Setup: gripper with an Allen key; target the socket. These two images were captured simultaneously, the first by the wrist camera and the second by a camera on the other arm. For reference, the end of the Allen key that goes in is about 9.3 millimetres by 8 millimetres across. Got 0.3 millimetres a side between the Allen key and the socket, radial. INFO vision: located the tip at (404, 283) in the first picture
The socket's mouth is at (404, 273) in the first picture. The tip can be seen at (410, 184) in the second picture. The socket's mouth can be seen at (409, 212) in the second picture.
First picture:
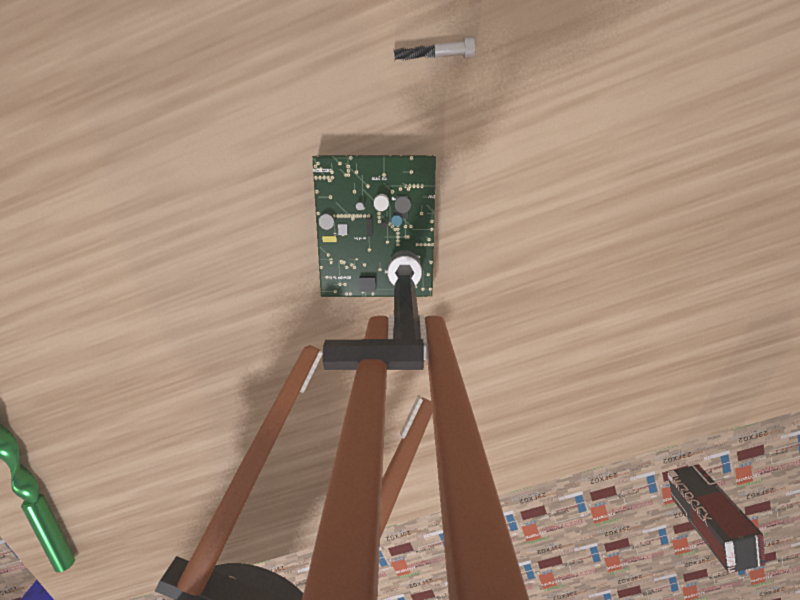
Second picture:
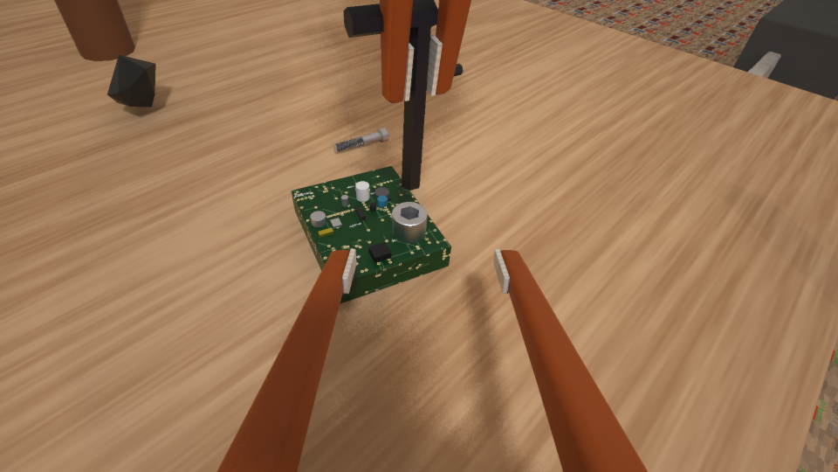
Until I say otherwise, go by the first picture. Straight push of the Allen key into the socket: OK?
Yes. It's lined up and straight, so slide it straight in.
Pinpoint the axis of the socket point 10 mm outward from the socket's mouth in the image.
(404, 278)
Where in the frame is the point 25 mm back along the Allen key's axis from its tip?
(405, 302)
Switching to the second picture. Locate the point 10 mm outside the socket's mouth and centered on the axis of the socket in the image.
(410, 196)
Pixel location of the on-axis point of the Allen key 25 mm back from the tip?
(413, 136)
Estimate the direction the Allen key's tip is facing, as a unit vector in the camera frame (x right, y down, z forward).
[-0.05, 0.71, 0.70]
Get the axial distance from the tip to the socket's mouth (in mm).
16.8
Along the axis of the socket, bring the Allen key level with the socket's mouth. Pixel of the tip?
(409, 213)
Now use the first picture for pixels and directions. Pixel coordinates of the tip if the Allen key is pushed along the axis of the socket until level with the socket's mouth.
(404, 273)
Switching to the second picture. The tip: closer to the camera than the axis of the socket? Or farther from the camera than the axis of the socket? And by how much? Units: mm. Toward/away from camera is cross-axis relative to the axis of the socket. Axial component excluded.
0.1 mm closer
